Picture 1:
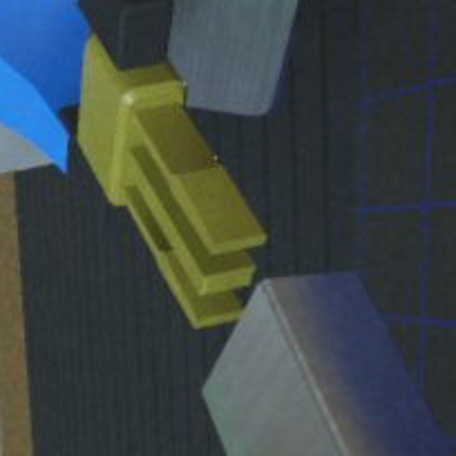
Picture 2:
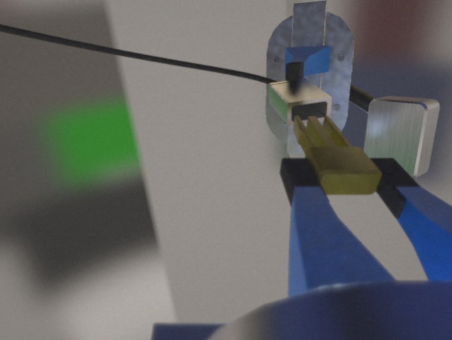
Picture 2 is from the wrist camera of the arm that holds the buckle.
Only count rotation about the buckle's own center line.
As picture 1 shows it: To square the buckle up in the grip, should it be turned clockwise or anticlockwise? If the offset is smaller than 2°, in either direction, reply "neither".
neither
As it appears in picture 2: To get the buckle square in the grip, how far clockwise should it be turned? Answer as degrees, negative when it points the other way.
0
